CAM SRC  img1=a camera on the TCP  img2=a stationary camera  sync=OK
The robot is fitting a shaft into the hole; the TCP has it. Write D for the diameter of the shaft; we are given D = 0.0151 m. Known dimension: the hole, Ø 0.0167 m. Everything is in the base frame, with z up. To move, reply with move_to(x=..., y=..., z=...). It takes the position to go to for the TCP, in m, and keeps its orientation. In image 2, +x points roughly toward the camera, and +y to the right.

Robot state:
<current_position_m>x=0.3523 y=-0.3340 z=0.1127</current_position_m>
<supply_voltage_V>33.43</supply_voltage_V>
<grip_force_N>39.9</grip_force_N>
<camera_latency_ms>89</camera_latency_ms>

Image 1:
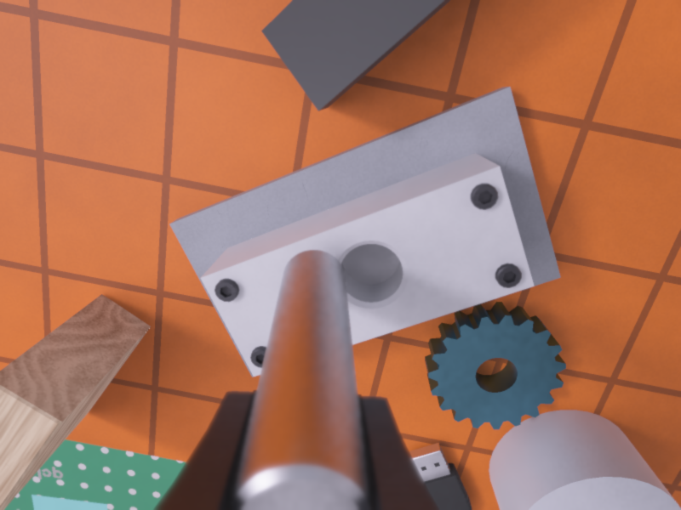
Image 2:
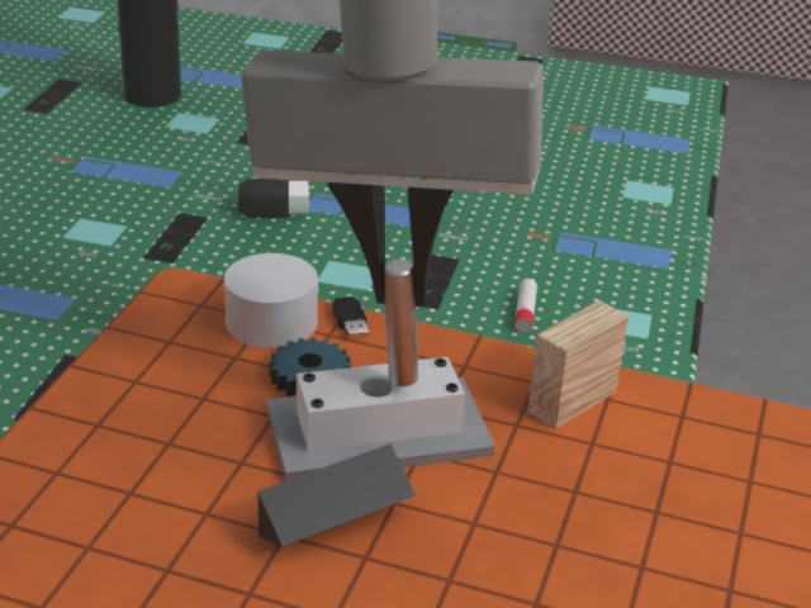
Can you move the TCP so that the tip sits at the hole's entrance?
move_to(x=0.3468, y=-0.3471, z=0.1050)
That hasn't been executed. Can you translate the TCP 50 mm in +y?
move_to(x=0.3523, y=-0.2840, z=0.1127)
